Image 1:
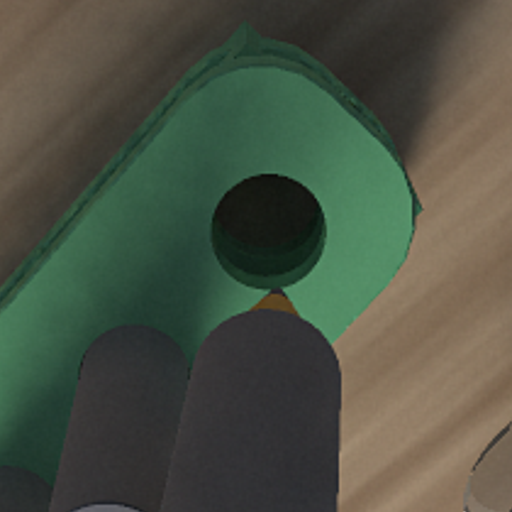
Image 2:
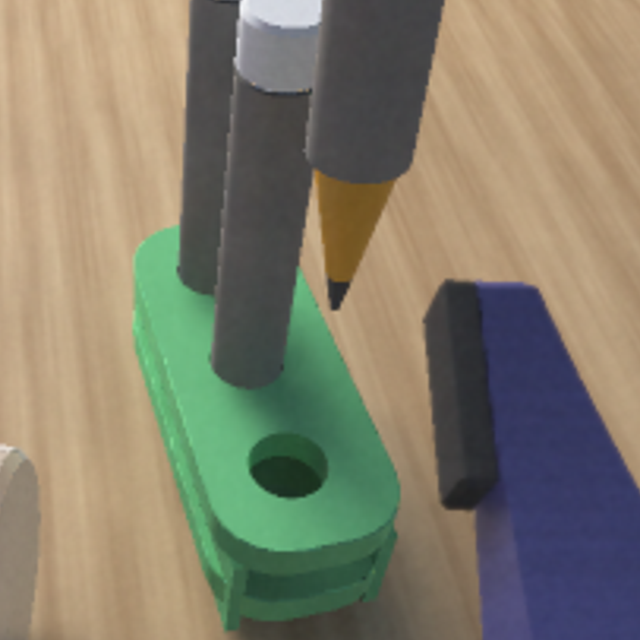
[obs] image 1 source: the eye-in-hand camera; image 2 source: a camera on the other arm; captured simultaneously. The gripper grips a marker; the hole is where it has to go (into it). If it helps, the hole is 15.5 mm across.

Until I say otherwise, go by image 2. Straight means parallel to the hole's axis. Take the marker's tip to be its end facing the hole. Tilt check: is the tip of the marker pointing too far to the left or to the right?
right

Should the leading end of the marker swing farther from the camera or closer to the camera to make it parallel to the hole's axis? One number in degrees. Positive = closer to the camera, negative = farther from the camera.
-5

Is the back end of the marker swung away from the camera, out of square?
Yes

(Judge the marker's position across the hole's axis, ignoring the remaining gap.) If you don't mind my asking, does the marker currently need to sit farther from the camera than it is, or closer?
farther

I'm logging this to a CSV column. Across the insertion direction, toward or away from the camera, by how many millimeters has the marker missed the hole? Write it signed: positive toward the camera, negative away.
1
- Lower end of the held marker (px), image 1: (277, 294)
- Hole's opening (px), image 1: (268, 232)
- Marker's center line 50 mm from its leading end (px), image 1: (255, 463)
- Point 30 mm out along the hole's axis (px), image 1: (273, 287)
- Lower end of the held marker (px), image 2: (334, 308)
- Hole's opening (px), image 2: (288, 464)
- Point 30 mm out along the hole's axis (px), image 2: (307, 360)
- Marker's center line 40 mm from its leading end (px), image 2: (370, 79)
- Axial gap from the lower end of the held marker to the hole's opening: 45 mm
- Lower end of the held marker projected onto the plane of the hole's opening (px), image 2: (301, 471)
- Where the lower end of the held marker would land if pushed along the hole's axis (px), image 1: (268, 211)

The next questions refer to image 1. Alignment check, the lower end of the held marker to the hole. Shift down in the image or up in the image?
Down

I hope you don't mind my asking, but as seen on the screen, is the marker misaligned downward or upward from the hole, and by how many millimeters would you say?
Upward, 3 mm
